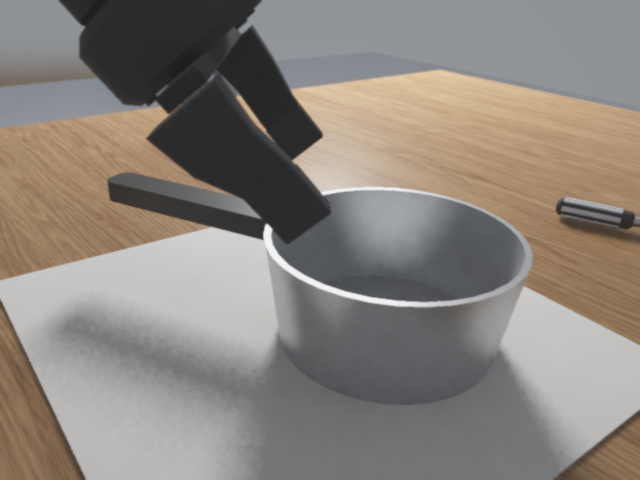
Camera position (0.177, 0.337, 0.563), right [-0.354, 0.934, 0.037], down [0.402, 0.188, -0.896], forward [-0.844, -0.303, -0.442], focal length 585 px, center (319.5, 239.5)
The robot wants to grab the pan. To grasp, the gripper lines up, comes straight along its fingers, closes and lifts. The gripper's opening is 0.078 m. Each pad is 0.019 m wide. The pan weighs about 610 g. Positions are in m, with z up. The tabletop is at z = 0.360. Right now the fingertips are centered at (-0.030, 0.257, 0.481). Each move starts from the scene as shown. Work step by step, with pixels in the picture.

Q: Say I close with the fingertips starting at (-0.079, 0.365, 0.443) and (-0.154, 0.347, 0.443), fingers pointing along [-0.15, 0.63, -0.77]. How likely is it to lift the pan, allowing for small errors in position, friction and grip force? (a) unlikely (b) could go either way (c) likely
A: Open fingertips: (569, 263) and (535, 198)
Their height above the table: 0.083 m
Way in: clear.
Between the pads: nothing. They close 0.021 m to the side of it.
Answer: a

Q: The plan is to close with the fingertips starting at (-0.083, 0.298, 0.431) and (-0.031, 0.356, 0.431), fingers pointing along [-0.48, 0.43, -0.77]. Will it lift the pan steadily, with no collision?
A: Open fingertips: (421, 252) and (540, 337)
Their height above the table: 0.071 m
Way in: clear.
Between the pads: nothing. They close 0.003 m to the side of it.
Answer: No.

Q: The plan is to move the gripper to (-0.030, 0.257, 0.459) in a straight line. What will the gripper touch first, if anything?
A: Path of the gripper's tip: (307, 179) to (306, 228)
Height above the table: 0.121 m to 0.099 m
Nothing is in the way.
Answer: Nothing
